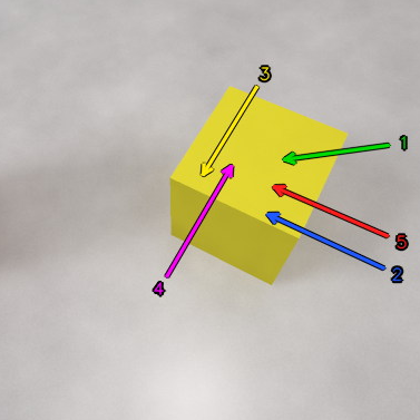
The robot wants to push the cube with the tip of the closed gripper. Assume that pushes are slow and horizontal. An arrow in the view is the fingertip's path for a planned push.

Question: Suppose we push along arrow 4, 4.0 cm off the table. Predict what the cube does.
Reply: It slides, and turns clockwise by about 30° (seen from above).
